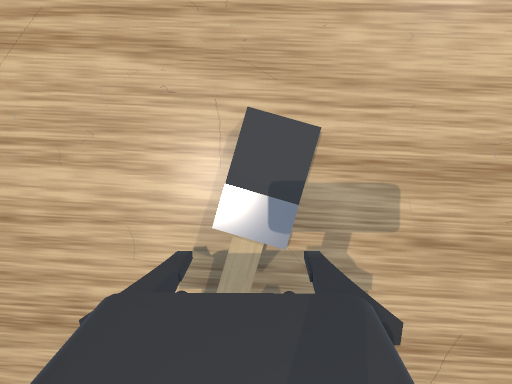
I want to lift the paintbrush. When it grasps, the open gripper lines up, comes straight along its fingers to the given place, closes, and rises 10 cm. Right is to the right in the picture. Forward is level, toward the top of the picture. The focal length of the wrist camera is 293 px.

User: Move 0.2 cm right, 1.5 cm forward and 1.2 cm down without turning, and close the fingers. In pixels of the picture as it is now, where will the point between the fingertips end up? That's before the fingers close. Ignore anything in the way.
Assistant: (252, 223)

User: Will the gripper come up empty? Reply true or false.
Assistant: false

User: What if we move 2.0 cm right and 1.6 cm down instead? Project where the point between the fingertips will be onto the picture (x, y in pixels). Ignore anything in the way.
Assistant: (283, 248)

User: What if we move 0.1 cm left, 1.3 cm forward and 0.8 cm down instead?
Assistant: (247, 228)

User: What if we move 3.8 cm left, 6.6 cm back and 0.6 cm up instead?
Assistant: (173, 383)
